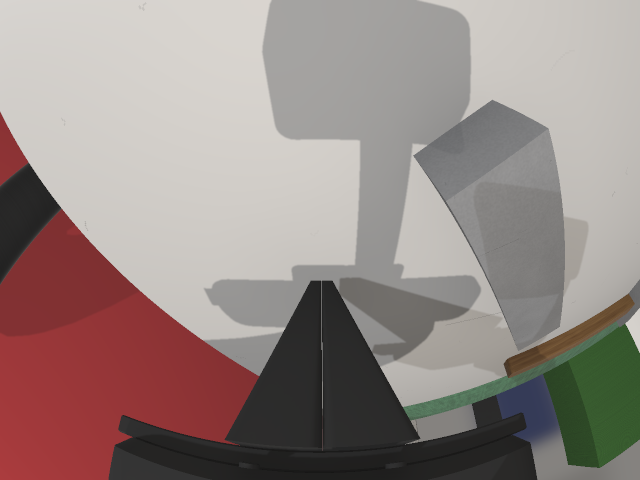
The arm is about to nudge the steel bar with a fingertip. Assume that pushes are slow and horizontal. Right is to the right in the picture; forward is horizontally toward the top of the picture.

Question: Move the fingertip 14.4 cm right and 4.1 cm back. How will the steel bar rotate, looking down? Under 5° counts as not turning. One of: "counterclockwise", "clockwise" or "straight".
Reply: counterclockwise

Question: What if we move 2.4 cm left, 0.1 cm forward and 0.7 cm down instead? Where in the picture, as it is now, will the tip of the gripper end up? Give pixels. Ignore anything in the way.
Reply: (261, 273)

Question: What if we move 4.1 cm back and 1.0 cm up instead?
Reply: (321, 356)
